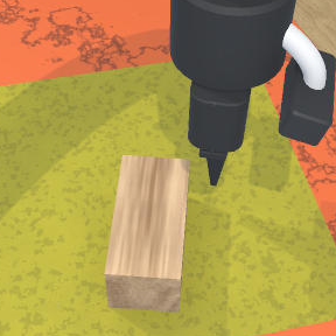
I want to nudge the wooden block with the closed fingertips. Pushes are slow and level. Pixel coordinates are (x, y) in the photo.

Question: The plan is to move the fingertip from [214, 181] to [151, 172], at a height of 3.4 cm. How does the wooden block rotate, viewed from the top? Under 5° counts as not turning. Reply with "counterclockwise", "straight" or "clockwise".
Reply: counterclockwise
